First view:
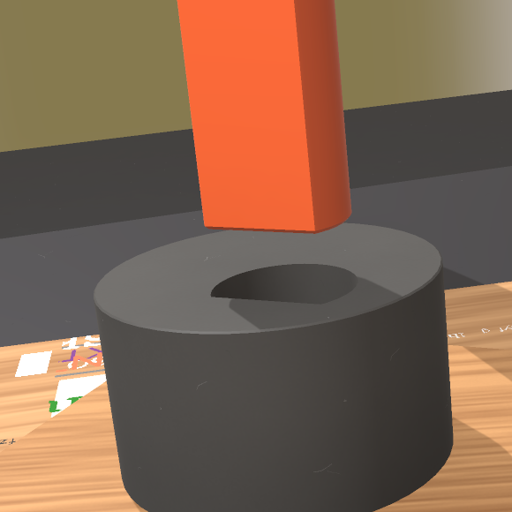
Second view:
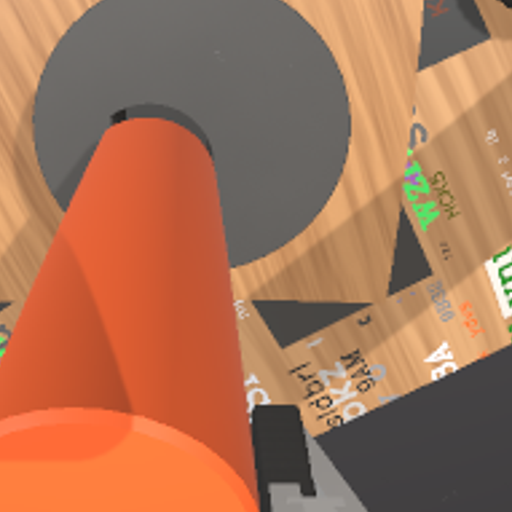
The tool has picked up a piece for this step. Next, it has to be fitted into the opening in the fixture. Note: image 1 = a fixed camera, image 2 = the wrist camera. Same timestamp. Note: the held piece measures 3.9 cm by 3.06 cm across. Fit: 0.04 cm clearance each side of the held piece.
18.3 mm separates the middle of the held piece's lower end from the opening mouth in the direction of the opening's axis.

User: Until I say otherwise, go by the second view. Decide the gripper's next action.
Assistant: It's lined up and straight, so guide it straight in.
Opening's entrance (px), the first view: (284, 286)
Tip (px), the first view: (278, 221)
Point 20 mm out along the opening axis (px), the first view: (277, 214)
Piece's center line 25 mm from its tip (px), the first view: (269, 127)
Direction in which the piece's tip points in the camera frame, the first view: [0.06, 0.95, 0.30]
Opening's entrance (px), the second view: (149, 165)
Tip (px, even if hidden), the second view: (147, 182)
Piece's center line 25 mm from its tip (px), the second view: (142, 210)
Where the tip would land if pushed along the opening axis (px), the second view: (150, 165)
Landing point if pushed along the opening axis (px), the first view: (285, 286)
